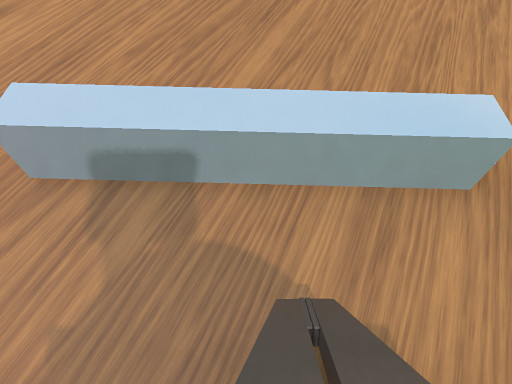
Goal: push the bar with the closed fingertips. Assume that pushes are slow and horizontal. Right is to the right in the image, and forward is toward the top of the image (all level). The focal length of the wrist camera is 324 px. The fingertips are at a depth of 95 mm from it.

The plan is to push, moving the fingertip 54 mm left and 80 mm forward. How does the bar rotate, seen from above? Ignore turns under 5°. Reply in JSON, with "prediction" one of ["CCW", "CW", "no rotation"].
{"prediction": "CW"}

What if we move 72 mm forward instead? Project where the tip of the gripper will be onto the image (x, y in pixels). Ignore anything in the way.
(289, 131)

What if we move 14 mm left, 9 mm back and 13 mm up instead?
(255, 327)

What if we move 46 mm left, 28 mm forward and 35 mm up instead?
(129, 150)

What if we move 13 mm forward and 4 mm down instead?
(298, 268)

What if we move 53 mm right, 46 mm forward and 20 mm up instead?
(463, 145)
